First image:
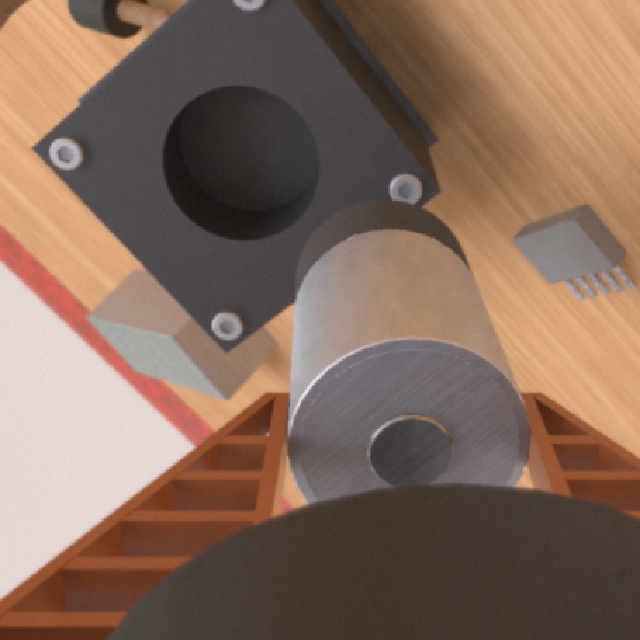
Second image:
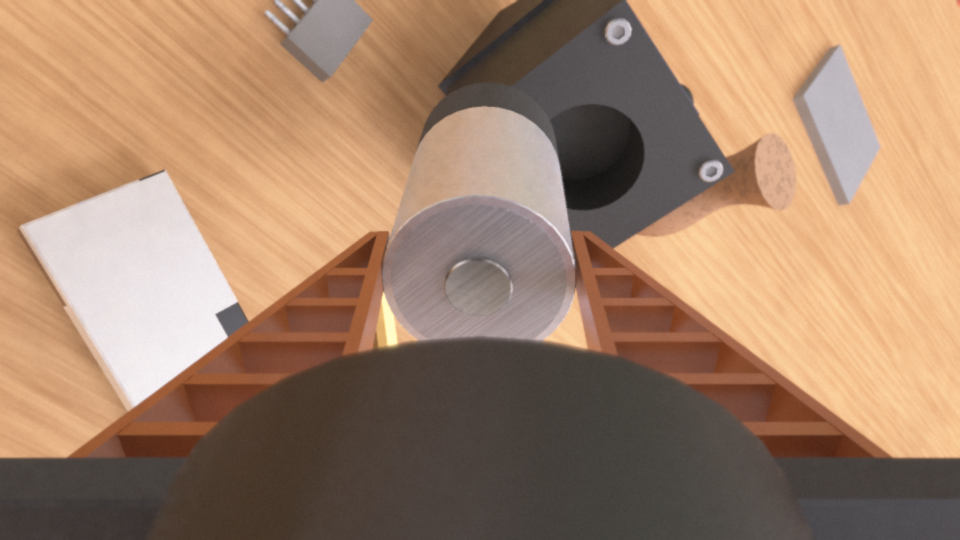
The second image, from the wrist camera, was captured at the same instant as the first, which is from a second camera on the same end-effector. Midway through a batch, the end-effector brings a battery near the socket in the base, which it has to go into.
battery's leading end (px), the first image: (382, 281)
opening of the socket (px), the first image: (241, 165)
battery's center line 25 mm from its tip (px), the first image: (391, 336)
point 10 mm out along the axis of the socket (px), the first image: (235, 178)
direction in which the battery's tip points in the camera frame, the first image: [-0.04, -0.44, 0.90]
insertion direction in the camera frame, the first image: [0.00, -0.43, 0.90]
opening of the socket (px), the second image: (587, 159)
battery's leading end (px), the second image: (488, 148)
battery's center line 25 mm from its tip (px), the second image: (484, 192)
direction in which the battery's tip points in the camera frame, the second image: [0.04, -0.53, 0.85]
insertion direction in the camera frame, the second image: [0.00, -0.53, 0.85]
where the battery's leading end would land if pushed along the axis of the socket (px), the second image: (487, 109)
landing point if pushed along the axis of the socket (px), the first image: (378, 234)

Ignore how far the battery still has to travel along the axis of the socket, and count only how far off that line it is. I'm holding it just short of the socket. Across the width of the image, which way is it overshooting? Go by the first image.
To the right.

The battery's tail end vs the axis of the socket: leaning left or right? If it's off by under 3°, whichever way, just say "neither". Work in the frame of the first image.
neither

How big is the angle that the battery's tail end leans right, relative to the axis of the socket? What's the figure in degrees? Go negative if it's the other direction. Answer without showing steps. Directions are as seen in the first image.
+2

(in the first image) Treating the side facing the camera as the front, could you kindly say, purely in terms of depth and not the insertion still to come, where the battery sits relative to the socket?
Behind it

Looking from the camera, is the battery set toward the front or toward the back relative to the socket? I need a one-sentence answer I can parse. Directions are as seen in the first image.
It is set toward the back.

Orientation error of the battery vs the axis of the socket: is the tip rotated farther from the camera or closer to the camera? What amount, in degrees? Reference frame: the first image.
0°

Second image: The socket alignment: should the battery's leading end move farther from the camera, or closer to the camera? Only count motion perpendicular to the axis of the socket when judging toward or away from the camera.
farther

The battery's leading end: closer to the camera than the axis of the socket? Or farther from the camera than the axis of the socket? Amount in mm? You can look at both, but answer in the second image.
21.4 mm closer
